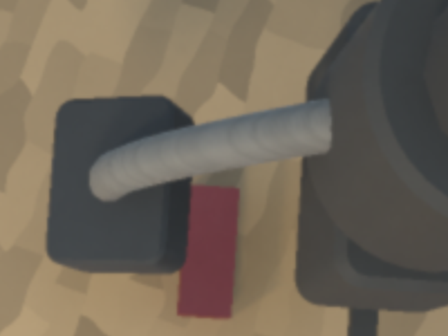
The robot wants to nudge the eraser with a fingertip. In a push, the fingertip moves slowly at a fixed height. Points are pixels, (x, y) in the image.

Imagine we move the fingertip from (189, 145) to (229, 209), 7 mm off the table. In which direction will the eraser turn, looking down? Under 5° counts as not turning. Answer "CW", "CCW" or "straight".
CW
